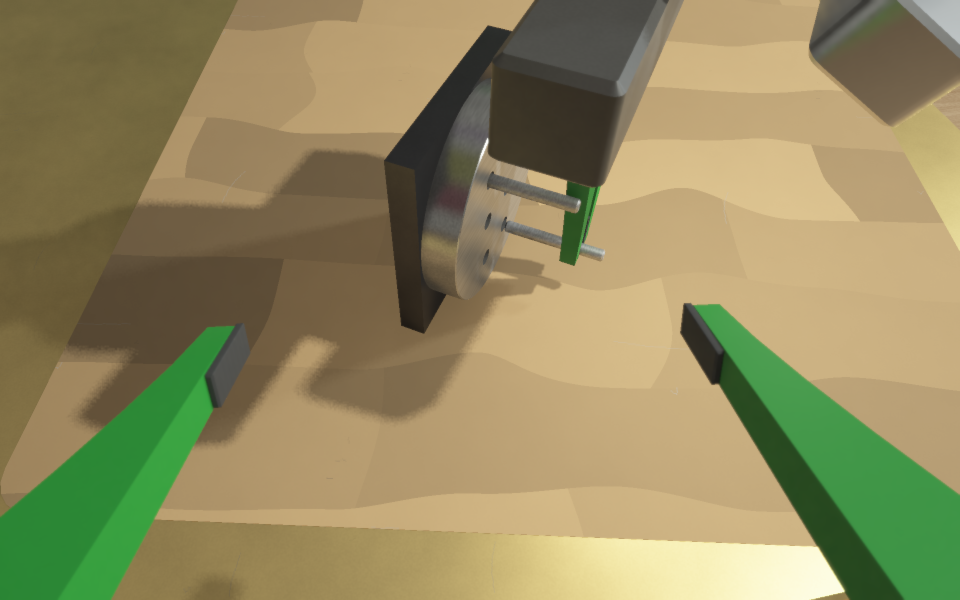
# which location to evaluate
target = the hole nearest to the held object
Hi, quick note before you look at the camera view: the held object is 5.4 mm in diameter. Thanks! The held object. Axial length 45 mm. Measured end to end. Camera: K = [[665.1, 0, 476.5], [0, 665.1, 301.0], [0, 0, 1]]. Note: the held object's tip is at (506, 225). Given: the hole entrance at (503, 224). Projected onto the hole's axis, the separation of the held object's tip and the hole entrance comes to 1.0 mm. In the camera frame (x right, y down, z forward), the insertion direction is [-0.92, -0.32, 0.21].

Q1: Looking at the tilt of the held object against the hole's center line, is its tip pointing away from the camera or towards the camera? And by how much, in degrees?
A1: 0 degrees
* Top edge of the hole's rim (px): (506, 216)
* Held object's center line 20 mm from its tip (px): (548, 238)
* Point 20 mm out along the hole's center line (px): (546, 237)
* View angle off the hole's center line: 78 degrees
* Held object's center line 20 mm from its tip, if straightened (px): (548, 238)
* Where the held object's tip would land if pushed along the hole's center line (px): (503, 225)
